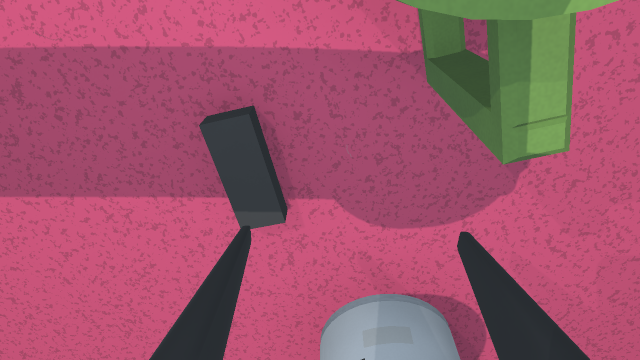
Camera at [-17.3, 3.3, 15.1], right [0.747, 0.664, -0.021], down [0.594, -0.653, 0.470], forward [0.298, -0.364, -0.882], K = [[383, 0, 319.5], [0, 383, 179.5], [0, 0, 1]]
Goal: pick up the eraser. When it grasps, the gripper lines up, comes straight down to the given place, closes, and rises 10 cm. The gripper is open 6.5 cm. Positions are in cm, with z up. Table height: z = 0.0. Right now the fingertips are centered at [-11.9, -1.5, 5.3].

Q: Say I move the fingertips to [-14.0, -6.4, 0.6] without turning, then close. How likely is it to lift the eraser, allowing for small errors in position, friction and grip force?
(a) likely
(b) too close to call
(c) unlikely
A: a

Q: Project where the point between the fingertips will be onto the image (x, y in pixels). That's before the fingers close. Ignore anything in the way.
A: [240, 212]

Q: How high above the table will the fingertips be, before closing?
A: 0.6 cm

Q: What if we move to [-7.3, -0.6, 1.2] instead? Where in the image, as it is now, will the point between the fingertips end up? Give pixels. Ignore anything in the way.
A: [439, 225]

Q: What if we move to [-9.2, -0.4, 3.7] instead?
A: [427, 233]

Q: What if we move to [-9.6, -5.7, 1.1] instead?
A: [323, 262]
